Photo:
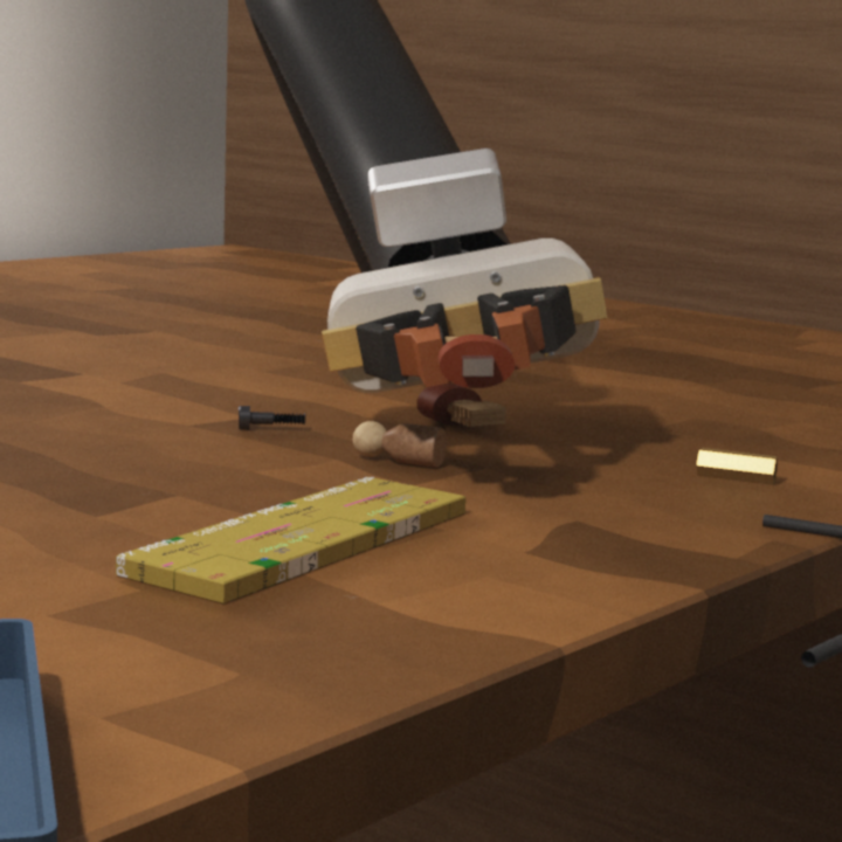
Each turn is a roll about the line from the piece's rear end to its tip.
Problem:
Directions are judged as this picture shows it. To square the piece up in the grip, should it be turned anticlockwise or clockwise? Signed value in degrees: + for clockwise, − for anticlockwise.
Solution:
-11

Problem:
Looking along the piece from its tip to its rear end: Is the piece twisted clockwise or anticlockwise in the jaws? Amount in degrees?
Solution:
clockwise, 11°

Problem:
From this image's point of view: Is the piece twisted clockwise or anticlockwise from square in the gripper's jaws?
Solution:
clockwise
